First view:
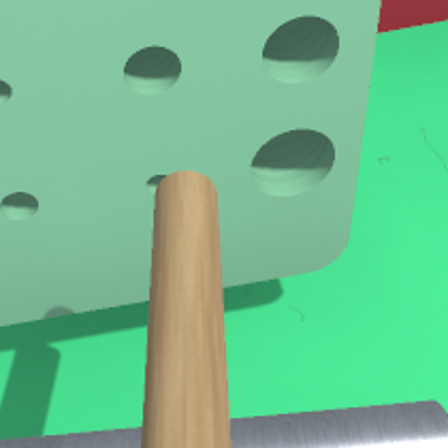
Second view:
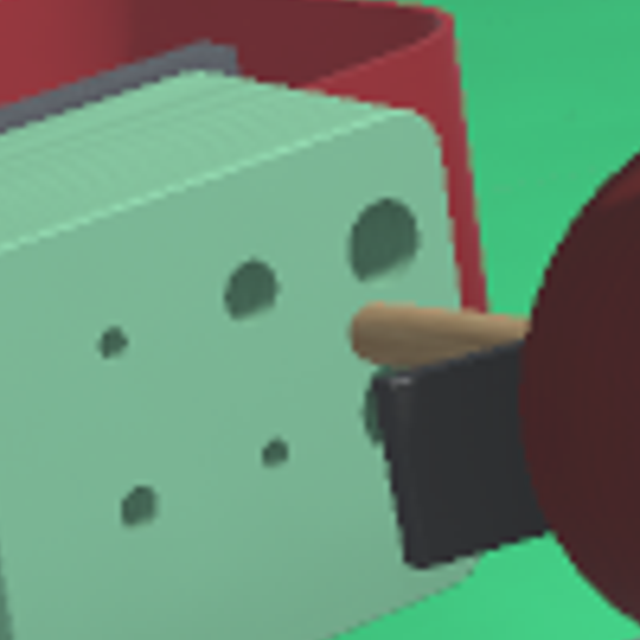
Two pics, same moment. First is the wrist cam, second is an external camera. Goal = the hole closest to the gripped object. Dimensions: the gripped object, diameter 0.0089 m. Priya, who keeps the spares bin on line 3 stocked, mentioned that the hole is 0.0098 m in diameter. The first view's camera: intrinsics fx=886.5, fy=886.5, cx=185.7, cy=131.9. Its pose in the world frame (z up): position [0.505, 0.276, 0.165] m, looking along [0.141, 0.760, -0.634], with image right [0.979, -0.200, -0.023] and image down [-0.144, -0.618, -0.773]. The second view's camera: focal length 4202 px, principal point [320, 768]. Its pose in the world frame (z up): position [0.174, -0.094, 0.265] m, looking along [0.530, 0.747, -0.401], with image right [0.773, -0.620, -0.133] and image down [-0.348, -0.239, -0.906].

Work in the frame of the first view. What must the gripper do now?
Tilt the gripped object's back end 9 deg to the right and 12 deg further from the camera, pivoting on its tip. Shift the gripped object 0.6 mm to the right and 0.9 mm nearer to the camera. Then guide it straight in.
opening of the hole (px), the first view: [152, 70]
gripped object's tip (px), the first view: [186, 197]
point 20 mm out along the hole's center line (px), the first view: [175, 146]
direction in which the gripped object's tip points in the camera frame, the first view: [0.00, -0.49, 0.87]
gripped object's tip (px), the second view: [377, 333]
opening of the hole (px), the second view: [251, 293]
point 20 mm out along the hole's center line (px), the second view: [335, 314]
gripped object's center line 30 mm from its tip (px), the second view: [473, 344]
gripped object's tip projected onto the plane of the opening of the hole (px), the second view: [249, 300]
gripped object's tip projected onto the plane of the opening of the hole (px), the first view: [150, 76]
